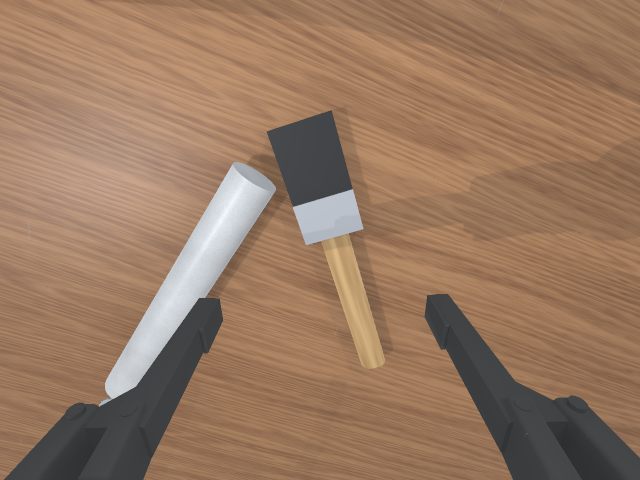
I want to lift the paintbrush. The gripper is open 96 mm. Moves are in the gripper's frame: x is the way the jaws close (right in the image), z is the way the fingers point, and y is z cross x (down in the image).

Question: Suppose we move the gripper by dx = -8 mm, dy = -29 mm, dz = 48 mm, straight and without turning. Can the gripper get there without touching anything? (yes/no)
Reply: no

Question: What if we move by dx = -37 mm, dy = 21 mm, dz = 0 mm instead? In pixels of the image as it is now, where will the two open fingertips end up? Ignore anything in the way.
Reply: (154, 345) and (347, 342)

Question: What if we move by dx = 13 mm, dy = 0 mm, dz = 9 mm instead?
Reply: (252, 298) and (445, 295)

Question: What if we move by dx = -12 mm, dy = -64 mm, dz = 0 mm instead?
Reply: (168, 174) and (411, 169)

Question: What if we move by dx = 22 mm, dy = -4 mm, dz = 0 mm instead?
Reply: (266, 302) and (472, 298)
